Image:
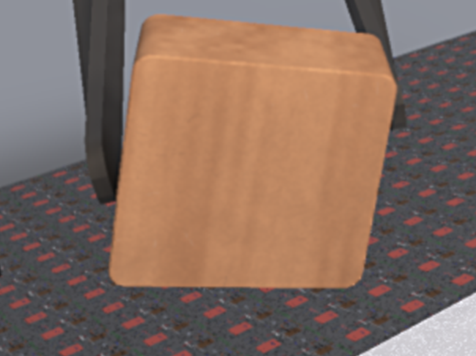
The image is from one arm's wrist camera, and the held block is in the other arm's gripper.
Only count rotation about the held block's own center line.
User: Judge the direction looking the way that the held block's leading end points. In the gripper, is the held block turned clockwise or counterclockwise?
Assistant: counterclockwise
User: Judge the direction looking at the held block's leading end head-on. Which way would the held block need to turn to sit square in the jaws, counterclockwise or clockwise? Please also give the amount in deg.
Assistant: counterclockwise, 18.8°
